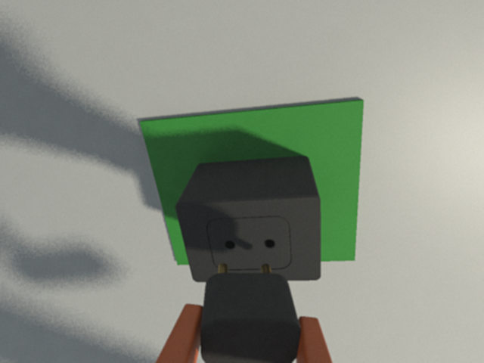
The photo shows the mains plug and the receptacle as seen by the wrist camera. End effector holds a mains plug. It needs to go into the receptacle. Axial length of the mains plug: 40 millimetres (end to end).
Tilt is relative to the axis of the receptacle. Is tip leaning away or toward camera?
away
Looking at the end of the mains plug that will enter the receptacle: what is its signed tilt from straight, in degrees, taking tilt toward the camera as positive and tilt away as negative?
-4.1°
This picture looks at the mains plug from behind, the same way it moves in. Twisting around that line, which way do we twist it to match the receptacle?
Counterclockwise.
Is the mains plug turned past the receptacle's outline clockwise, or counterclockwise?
clockwise
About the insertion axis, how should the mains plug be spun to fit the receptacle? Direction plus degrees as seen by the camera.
CCW 9.0°
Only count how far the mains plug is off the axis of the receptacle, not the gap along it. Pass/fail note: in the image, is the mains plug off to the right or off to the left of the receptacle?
Off to the left
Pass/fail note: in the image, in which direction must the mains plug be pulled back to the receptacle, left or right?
Right
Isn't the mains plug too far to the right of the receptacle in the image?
No
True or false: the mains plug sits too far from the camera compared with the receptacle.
True
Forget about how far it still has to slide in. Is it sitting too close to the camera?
No
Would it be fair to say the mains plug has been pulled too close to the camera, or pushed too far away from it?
pushed
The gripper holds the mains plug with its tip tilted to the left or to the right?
The tip is tilted to the left.
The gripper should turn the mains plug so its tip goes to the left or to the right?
So the tip goes to the right.
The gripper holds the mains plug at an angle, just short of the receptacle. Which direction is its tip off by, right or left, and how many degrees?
Left, 7.2 degrees
